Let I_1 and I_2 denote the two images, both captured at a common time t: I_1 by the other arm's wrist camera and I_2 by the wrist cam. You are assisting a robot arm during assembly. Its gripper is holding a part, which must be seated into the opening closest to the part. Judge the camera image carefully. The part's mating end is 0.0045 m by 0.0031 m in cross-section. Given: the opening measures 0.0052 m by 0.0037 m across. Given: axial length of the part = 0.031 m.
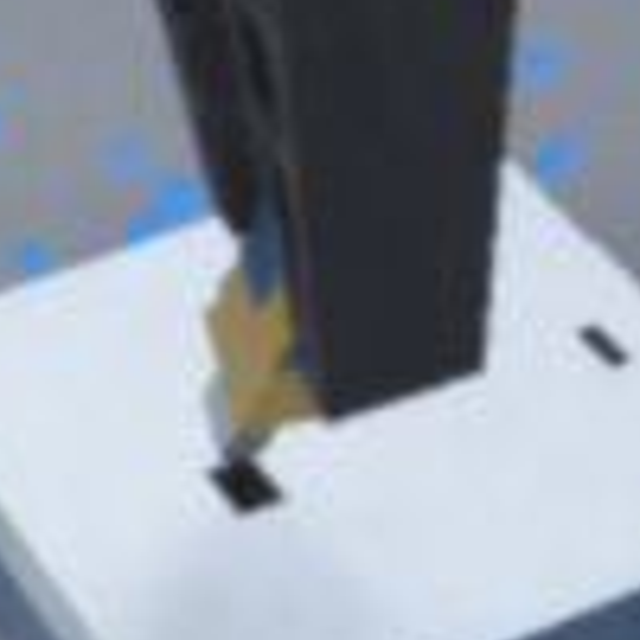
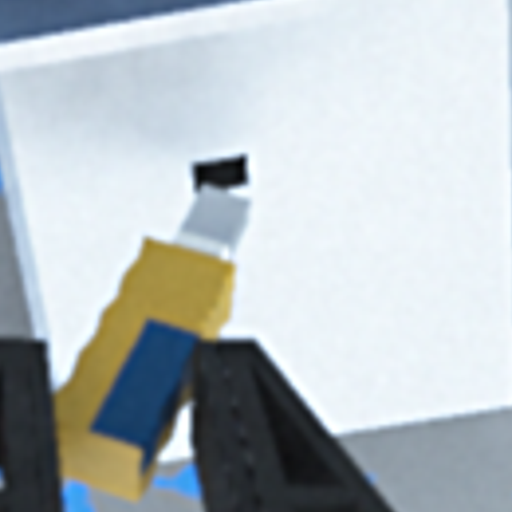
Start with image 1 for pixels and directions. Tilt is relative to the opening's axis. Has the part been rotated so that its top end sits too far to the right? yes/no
yes
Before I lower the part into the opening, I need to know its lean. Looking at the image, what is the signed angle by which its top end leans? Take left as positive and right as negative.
-14.1°
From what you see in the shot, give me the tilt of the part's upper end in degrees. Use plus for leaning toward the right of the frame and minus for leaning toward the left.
14.1°
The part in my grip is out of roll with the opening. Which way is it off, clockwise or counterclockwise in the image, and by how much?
Clockwise, by 10.9°.
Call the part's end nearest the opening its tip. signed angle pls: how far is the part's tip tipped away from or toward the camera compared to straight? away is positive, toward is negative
+24.6°
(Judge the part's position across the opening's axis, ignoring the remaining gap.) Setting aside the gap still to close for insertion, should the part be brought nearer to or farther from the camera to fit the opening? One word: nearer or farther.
farther
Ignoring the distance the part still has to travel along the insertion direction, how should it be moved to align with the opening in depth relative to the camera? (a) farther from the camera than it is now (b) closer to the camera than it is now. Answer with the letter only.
a
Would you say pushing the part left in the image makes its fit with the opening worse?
Yes
